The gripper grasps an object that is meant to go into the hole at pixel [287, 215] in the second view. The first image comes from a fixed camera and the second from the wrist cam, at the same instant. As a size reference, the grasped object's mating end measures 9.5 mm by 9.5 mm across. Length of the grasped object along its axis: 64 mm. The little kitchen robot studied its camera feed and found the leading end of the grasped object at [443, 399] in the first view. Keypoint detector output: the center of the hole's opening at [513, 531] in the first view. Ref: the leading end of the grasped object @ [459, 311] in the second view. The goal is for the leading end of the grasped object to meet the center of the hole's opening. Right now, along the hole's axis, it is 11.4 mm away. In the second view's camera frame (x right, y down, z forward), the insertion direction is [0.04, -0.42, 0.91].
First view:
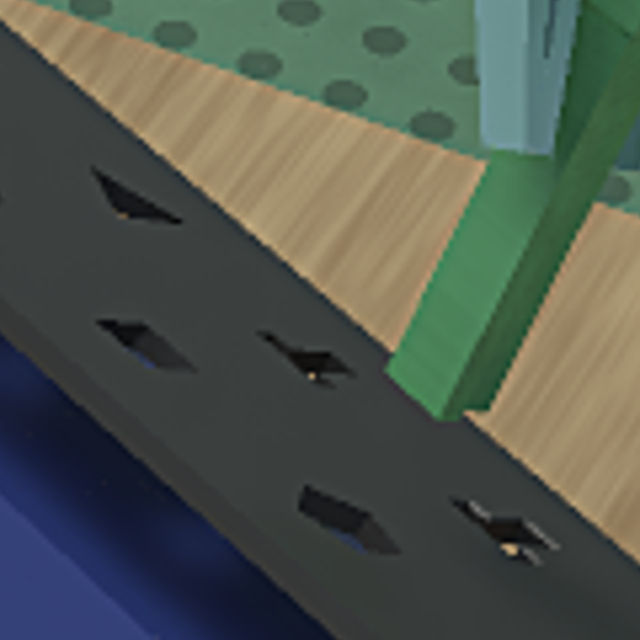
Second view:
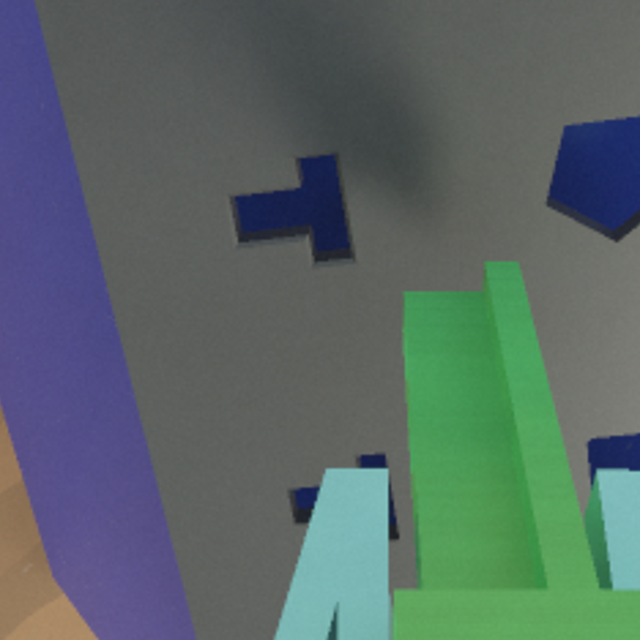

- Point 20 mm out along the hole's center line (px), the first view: [608, 373]
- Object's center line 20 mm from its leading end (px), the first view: [528, 231]
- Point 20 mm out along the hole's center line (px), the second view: [259, 305]
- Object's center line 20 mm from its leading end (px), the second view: [477, 437]
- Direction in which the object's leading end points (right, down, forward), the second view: [-0.02, -0.45, 0.89]
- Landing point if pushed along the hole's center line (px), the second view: [458, 259]
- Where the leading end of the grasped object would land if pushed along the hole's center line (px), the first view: [389, 491]

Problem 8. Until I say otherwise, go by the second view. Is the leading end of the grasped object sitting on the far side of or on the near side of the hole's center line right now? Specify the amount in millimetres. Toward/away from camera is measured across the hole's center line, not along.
2.0 mm to the far side

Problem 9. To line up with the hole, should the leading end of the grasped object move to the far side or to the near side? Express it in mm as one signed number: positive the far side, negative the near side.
-2.0

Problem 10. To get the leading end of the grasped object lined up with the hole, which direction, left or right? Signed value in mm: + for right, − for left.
-16.2

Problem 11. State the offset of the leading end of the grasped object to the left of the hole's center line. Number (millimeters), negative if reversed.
-16.2

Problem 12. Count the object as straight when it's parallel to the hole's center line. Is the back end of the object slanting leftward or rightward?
It slants rightward.

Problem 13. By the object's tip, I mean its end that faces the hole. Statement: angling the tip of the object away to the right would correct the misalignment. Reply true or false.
true

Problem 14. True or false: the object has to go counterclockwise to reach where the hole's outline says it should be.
True.

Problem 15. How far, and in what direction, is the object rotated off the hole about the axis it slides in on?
9 degrees clockwise

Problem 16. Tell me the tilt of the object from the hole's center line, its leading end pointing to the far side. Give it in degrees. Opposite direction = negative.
-1

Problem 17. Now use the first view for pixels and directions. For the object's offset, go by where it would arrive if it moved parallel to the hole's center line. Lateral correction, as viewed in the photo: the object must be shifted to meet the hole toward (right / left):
Right

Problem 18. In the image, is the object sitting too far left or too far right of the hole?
Left
